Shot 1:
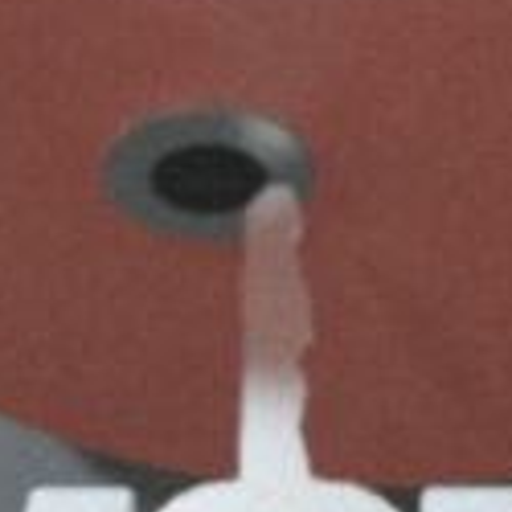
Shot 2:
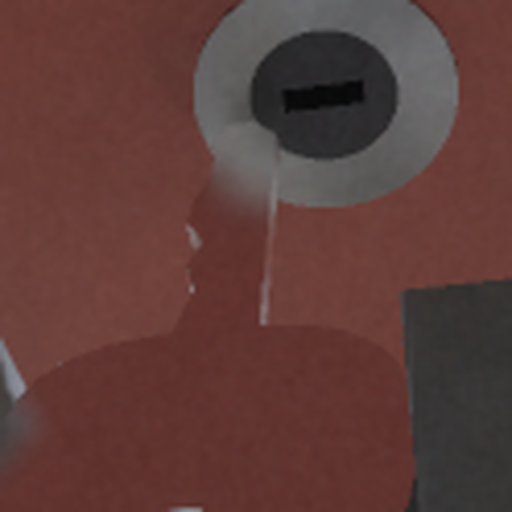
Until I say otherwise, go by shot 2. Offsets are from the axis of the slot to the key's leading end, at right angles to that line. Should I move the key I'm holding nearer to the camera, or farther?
I should move it nearer.

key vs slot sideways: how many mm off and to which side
6.7 mm, left

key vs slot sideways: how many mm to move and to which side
6.7 mm, right
